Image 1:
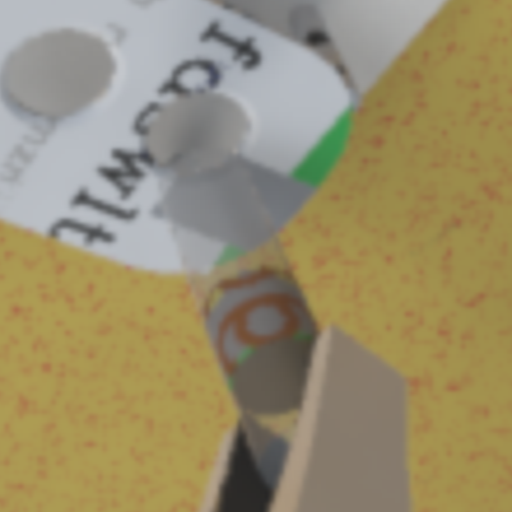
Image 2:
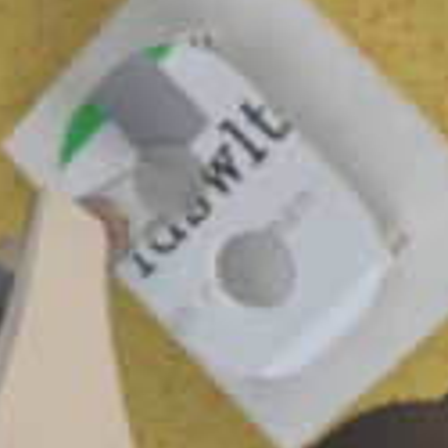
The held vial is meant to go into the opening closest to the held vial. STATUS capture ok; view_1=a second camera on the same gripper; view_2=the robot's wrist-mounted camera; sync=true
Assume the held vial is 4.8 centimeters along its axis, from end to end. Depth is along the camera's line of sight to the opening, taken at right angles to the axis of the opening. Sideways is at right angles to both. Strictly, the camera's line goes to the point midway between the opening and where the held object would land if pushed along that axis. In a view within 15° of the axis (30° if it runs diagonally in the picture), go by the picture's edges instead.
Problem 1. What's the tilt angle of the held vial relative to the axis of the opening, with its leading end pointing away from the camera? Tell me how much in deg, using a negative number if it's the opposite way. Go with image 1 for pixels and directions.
4
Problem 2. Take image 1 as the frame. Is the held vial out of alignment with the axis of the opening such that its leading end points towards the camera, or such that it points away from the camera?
away
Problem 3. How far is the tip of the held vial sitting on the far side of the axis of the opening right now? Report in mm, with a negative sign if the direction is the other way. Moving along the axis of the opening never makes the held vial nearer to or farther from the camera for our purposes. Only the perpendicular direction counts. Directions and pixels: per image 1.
-1
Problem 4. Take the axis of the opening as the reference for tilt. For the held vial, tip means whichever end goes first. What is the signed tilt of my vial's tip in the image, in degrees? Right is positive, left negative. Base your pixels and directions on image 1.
-2°
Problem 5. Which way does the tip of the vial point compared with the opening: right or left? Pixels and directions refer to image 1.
Left
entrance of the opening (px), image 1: (199, 137)
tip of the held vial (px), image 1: (202, 183)
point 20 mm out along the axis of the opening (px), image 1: (235, 239)
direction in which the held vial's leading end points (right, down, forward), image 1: [-0.39, -0.55, 0.74]
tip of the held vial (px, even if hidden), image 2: (155, 194)
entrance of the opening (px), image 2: (166, 181)
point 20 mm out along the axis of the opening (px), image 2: (122, 202)
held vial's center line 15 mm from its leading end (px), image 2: (120, 217)
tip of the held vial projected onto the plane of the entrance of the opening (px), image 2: (174, 185)
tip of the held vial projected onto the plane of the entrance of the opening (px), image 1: (187, 137)
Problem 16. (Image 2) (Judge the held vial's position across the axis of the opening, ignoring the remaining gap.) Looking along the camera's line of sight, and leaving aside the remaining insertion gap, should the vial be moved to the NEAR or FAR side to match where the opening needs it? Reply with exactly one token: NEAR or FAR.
FAR
